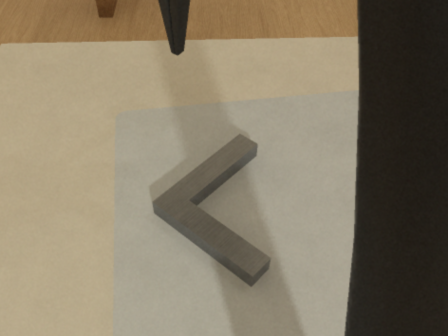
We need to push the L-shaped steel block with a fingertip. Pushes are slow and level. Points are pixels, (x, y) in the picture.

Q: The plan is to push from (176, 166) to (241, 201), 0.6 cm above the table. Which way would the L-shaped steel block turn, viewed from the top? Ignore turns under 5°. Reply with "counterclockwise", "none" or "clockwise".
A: clockwise
